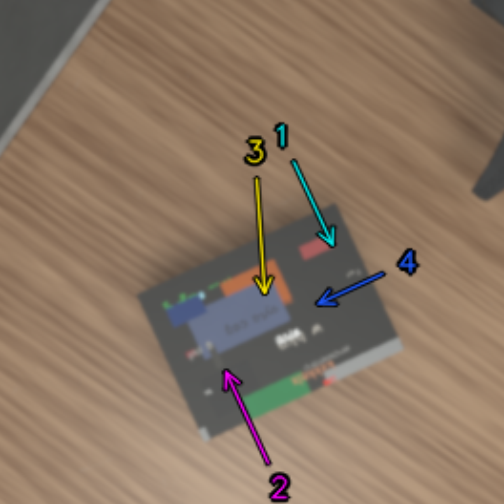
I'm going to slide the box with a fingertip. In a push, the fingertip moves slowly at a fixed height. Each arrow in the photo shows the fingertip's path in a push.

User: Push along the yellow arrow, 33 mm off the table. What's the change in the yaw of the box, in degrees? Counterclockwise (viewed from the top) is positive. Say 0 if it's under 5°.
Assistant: 0
